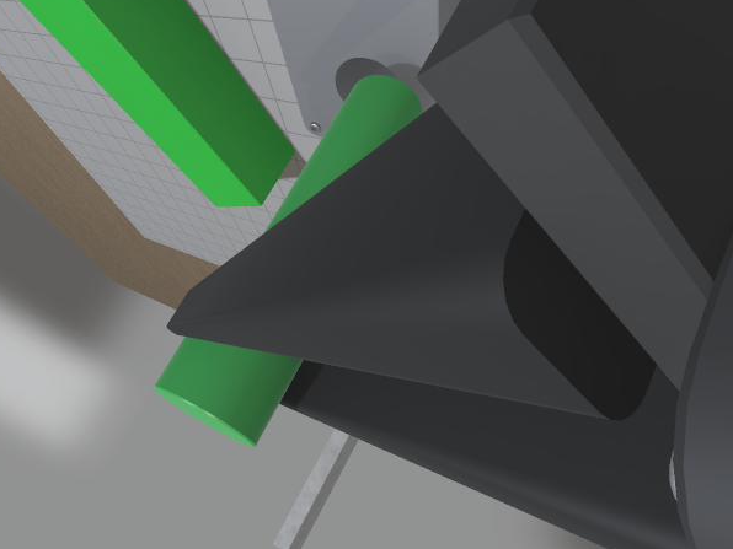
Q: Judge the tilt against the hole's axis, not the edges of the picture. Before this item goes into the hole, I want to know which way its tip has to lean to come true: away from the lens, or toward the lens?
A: Toward the lens

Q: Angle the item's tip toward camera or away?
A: toward

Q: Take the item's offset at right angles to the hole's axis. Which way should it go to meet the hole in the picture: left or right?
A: Left

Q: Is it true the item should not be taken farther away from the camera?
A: No

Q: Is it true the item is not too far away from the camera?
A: Yes
